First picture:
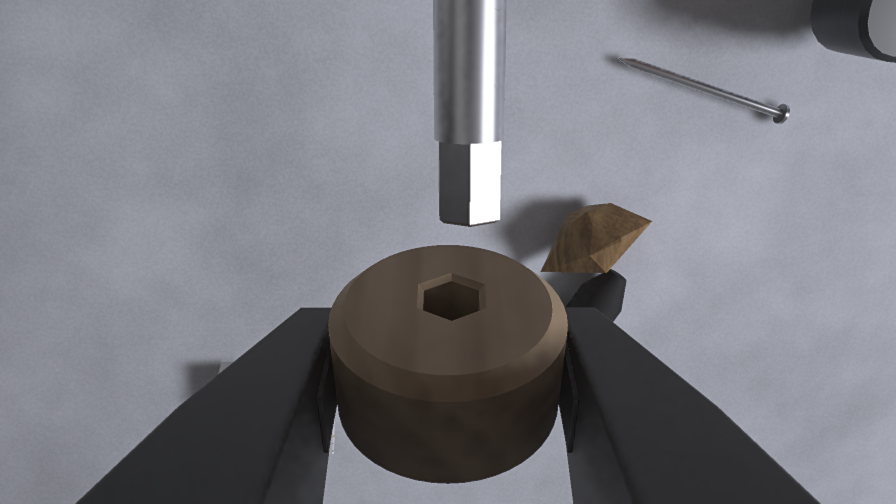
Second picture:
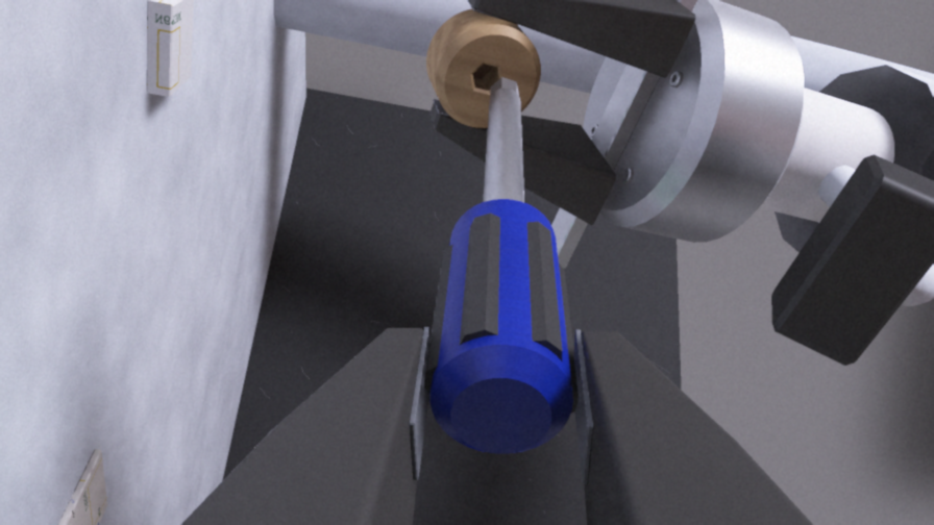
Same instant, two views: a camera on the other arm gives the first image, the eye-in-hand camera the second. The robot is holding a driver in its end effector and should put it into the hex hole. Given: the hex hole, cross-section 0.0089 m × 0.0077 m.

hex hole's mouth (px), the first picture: (451,295)
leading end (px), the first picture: (468,219)
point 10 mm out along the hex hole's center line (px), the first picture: (451,233)
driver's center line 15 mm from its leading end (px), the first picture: (469,96)
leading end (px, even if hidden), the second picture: (505,91)
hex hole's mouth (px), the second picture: (486,78)
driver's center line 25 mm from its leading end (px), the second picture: (504,123)
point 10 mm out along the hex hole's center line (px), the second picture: (495,92)
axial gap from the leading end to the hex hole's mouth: 13.0 mm
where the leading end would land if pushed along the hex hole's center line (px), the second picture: (493,73)
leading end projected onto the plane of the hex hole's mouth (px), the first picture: (466,301)

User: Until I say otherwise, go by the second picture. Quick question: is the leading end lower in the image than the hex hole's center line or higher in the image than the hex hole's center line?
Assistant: higher

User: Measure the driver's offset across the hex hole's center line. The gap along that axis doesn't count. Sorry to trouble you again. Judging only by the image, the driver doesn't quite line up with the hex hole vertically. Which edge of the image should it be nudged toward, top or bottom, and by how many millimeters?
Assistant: Bottom, 1.5 mm

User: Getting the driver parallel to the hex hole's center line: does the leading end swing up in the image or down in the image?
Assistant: up

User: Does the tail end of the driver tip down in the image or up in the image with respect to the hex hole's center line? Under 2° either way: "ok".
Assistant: up

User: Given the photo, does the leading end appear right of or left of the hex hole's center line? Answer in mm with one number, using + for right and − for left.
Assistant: 1.9

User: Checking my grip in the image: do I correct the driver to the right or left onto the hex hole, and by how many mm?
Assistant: Left, 1.9 mm

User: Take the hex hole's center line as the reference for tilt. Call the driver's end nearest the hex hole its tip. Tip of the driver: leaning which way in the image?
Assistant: Right

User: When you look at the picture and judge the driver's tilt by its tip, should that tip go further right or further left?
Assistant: The tip should go further left.

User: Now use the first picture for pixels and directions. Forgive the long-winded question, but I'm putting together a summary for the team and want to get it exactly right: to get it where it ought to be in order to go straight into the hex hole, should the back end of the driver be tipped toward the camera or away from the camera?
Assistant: Toward

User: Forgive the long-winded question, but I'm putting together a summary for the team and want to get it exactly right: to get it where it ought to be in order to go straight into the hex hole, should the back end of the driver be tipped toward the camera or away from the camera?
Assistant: Toward

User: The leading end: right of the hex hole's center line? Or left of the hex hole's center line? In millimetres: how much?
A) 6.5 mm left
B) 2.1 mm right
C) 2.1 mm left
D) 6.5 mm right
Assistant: B

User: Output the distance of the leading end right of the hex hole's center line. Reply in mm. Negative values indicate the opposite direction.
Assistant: 2.1
